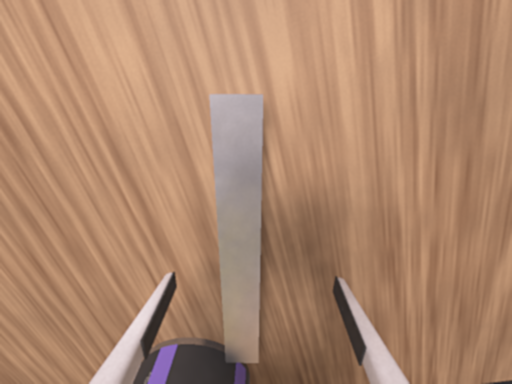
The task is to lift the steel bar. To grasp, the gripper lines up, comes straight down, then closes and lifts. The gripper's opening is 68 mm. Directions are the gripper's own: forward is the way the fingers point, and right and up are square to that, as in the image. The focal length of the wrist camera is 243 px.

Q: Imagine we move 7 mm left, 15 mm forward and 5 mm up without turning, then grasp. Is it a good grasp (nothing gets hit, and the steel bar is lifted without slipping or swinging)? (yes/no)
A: no

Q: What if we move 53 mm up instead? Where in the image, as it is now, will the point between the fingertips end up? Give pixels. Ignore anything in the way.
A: (257, 163)

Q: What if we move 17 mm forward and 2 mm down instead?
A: (255, 260)

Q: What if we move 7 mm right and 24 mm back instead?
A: (273, 334)
